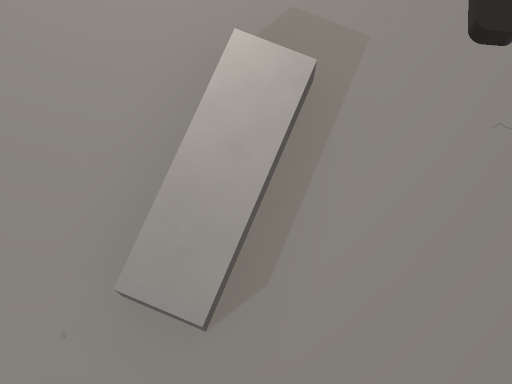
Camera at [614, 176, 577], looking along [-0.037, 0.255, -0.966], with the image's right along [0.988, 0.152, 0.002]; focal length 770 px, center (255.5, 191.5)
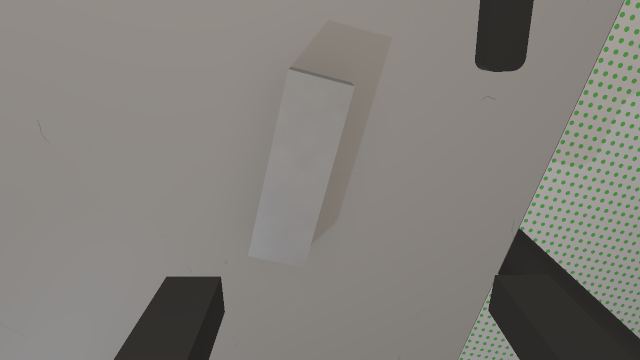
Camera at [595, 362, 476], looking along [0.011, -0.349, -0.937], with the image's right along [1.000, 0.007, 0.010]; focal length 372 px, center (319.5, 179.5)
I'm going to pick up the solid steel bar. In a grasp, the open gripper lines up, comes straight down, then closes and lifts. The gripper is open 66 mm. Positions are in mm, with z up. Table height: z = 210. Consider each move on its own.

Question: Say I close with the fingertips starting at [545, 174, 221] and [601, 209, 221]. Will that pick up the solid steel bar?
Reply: No

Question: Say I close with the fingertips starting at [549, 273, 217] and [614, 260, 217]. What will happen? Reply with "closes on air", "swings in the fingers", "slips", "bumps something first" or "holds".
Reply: holds
